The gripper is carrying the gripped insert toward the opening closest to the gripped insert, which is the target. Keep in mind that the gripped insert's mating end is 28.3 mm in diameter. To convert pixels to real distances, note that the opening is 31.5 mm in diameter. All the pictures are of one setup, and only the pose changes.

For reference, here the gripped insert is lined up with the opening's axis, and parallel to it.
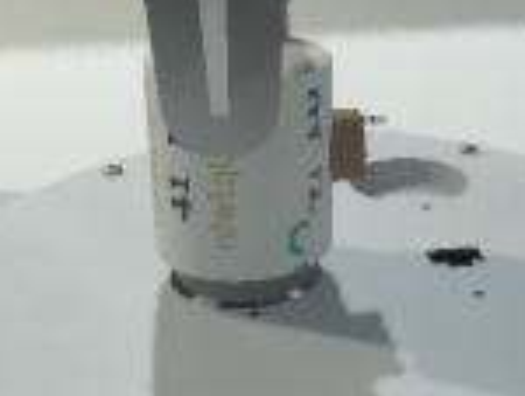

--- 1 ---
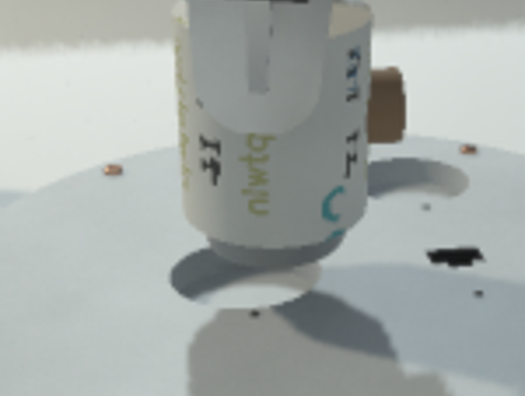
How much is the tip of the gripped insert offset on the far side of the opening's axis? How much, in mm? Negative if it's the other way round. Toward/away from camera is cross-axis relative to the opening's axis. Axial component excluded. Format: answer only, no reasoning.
-6.5
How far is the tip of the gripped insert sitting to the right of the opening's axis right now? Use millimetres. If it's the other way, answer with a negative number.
+6.3
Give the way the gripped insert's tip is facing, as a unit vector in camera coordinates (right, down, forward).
[-0.05, 0.90, 0.43]

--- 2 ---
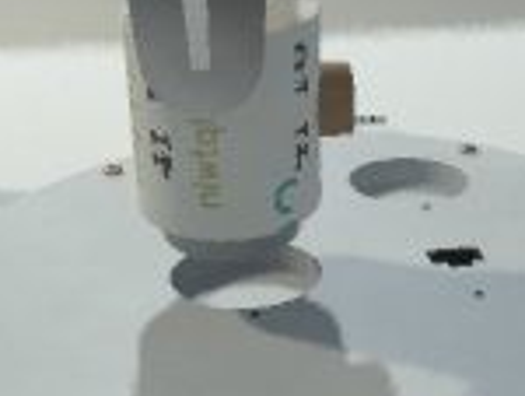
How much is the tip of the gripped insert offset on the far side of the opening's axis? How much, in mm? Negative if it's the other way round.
-2.2
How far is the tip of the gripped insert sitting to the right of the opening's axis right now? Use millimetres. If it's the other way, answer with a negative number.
-2.4
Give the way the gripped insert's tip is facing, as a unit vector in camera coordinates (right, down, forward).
[-0.04, 0.90, 0.43]

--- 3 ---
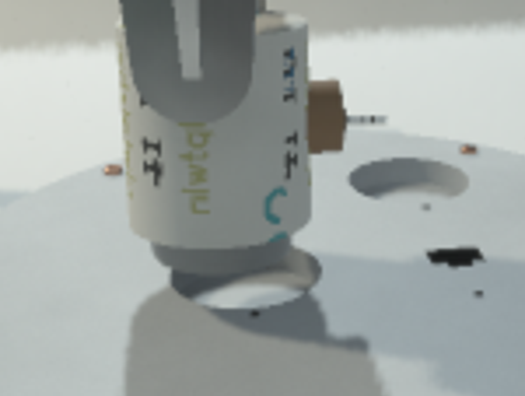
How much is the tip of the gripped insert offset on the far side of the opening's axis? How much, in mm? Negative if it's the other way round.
-3.1
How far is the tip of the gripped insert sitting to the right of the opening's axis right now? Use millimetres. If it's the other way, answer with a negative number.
-4.6
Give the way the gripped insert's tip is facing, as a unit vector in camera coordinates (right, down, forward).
[-0.02, 0.96, 0.29]

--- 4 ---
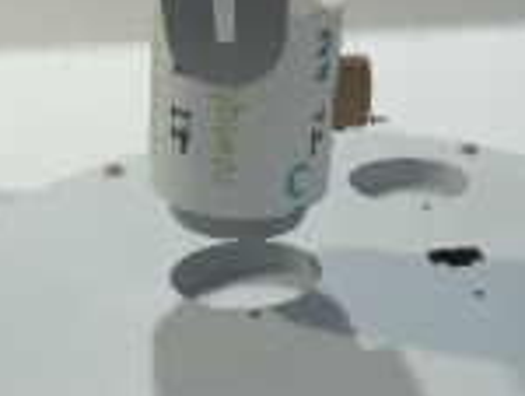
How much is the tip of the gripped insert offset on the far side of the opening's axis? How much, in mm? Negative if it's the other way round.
+1.8
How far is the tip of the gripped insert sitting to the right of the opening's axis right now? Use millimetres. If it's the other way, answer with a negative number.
-1.2
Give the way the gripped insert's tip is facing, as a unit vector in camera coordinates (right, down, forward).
[-0.12, 0.91, 0.39]

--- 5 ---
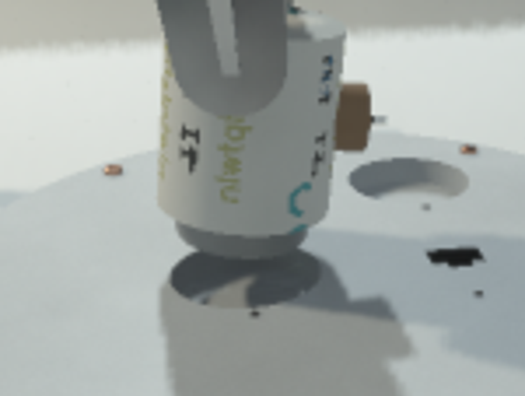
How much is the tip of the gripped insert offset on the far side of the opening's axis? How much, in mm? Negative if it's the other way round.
+8.5
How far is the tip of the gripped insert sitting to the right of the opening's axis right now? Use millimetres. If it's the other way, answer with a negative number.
-0.7
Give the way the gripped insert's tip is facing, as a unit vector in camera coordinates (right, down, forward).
[-0.13, 0.93, 0.33]

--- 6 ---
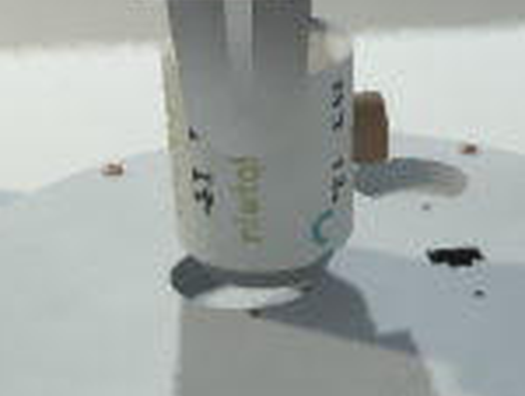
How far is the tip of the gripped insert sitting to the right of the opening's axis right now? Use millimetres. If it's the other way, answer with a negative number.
+4.4
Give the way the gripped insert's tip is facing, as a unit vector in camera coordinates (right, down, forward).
[-0.04, 0.88, 0.47]

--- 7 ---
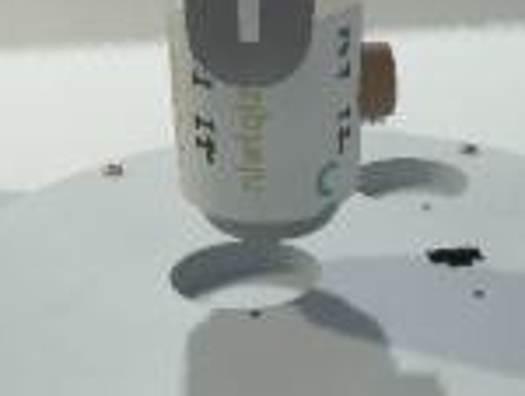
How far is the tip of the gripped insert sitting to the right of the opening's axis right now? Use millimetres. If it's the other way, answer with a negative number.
+5.4
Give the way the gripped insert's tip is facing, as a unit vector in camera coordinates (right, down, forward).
[-0.05, 0.87, 0.49]
